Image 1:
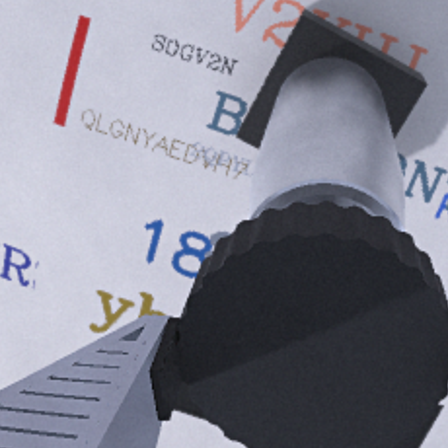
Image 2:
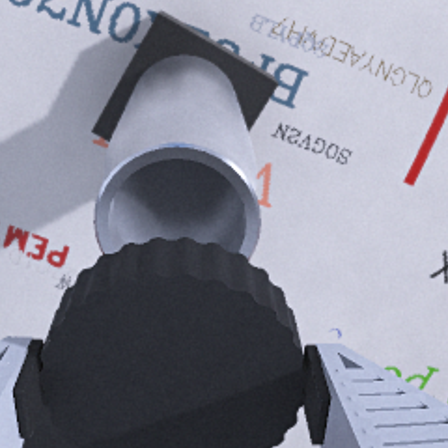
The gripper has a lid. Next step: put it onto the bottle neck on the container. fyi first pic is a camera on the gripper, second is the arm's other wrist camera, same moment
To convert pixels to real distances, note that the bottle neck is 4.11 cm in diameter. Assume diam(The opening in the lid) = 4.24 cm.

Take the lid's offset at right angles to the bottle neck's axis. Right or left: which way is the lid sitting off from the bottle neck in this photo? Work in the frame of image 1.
left

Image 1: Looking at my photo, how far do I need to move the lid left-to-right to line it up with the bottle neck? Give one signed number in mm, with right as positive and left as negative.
+0.9 mm

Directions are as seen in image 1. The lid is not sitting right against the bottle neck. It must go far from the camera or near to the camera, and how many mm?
Far from the camera, by 8.6 mm.

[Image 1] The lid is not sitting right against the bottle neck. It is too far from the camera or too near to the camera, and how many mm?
Too near to the camera, by 8.6 mm.

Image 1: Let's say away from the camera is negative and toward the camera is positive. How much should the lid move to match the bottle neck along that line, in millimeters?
-8.6 mm
